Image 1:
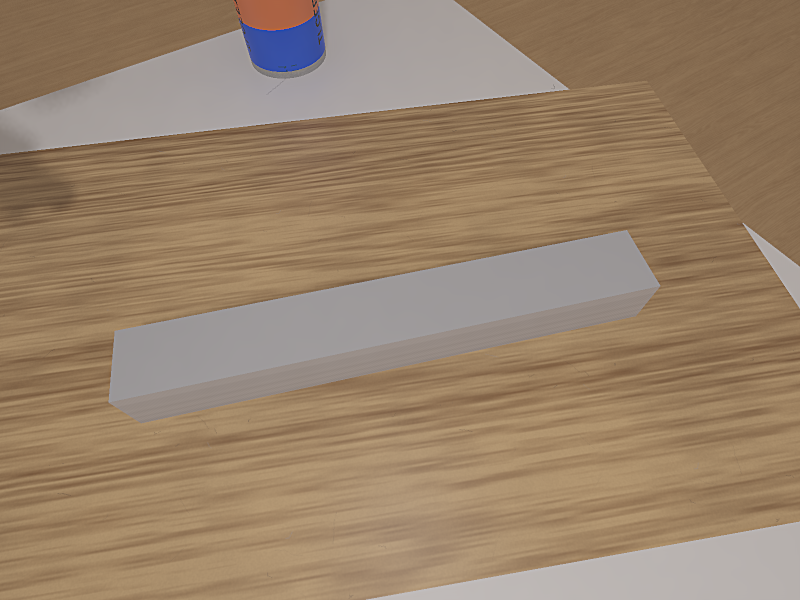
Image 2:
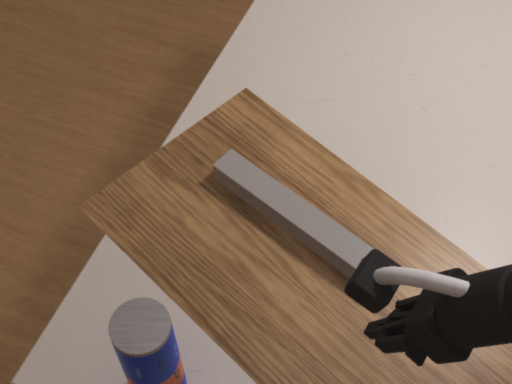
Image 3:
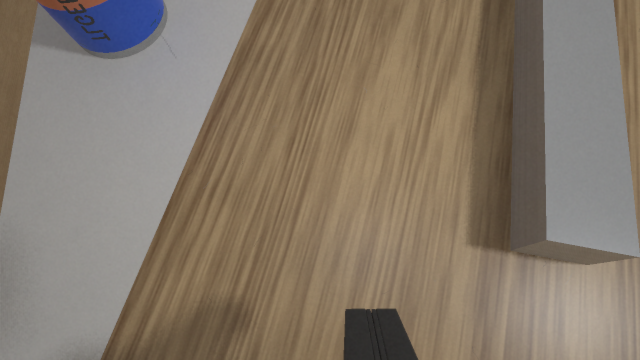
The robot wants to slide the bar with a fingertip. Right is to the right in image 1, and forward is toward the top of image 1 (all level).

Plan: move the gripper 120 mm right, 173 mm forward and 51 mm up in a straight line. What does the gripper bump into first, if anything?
The can
